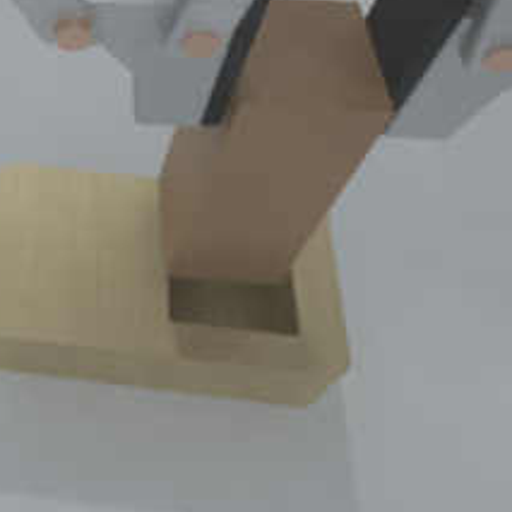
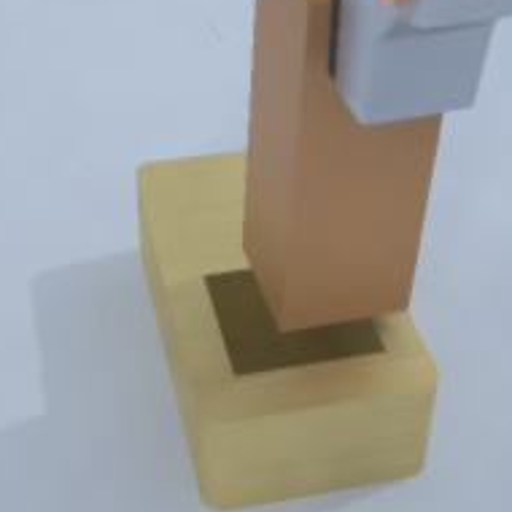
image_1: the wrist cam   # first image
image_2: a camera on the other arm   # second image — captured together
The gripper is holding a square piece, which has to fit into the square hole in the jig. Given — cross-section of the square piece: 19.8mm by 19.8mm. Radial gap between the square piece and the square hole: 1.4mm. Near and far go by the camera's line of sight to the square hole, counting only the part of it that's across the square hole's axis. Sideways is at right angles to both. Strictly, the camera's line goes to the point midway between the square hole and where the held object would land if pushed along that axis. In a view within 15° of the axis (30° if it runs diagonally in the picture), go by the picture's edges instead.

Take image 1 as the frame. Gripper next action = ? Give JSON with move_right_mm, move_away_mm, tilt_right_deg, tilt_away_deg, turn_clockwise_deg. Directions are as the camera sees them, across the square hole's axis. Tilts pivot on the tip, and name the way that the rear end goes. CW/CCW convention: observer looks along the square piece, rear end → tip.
{"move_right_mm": 5.2, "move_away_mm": -3.7, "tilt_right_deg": 0, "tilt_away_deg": -2, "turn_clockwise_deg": 3}

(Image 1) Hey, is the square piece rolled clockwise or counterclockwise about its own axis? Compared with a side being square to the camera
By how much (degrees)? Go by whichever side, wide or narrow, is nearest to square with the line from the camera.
counterclockwise, 28°
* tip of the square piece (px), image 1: (215, 229)
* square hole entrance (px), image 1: (229, 267)
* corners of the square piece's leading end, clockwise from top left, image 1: (157, 179), (261, 186), (278, 284), (165, 276)
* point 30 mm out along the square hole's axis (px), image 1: (274, 188)
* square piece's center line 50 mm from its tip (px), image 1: (298, 58)
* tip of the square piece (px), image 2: (322, 277)
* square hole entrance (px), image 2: (291, 312)
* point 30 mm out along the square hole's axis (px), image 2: (298, 146)
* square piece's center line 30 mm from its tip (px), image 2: (341, 110)
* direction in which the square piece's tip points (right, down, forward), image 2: [-0.04, 0.79, 0.61]
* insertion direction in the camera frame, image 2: [-0.01, 0.80, 0.61]
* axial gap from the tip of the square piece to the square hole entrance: 3.3 mm
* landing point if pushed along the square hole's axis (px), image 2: (321, 294)
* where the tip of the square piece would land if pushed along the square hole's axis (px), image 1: (211, 237)
